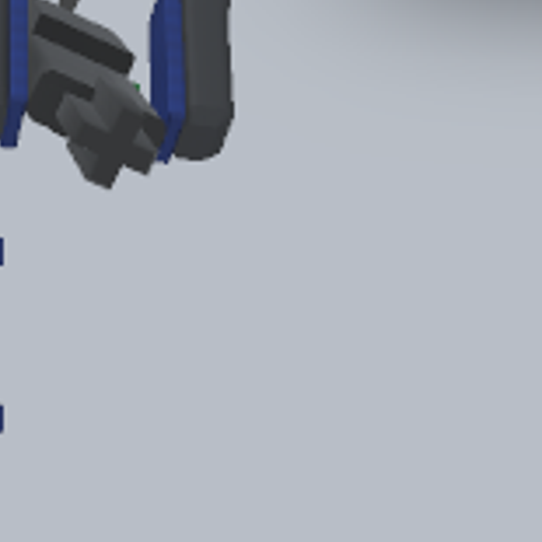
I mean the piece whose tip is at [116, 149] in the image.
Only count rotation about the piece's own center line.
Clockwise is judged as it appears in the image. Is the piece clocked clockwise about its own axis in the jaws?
Yes

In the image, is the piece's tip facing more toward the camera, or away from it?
Toward
